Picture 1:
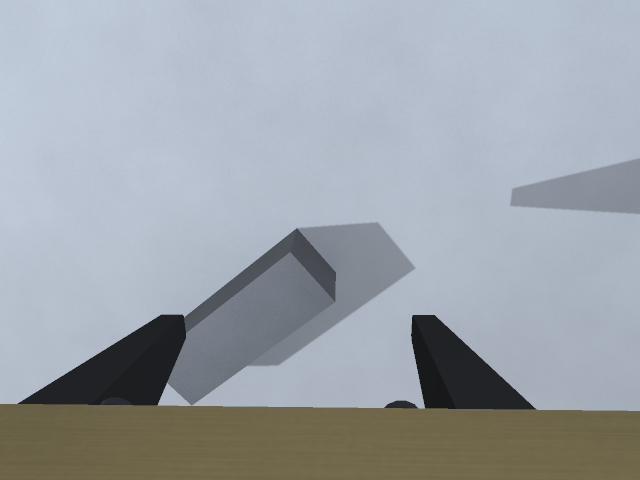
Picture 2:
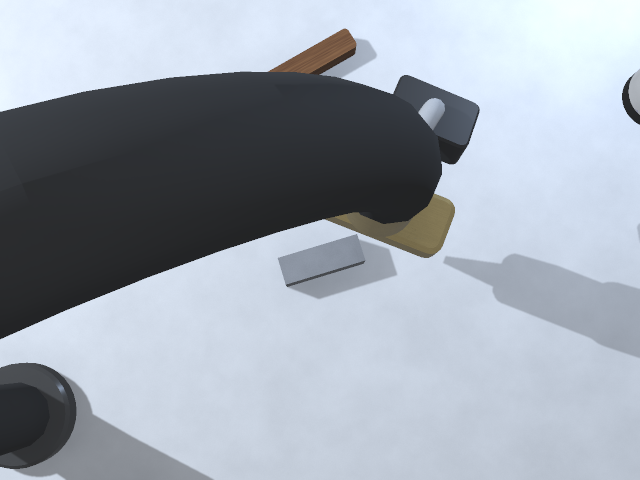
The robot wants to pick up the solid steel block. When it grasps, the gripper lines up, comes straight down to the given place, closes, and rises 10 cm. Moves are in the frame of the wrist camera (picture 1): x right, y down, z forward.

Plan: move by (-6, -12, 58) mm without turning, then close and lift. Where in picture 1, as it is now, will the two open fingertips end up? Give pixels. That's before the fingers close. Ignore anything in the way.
(214, 262) and (361, 262)

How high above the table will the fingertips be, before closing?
26 mm

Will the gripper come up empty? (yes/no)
yes
